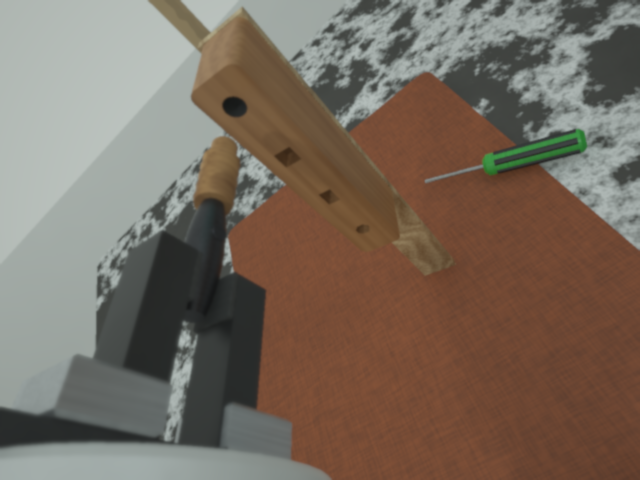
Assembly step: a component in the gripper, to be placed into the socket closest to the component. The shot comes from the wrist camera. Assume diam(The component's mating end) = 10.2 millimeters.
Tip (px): (224, 146)
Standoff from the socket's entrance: 22.1 mm
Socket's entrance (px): (234, 107)
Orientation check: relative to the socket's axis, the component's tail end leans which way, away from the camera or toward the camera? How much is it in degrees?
Toward, 1.3°
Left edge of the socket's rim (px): (222, 104)
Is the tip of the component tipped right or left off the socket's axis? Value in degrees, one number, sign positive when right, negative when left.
1.6
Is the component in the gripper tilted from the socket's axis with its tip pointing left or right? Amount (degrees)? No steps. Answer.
Right, 1.6°
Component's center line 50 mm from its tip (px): (204, 248)
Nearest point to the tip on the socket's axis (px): (229, 142)
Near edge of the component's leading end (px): (226, 136)
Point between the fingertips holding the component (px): (202, 270)
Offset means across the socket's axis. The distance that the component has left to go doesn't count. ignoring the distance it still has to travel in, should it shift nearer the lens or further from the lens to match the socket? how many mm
nearer the lens, 2.3 mm
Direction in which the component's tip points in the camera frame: [-0.01, -0.79, 0.62]
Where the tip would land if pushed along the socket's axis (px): (230, 110)
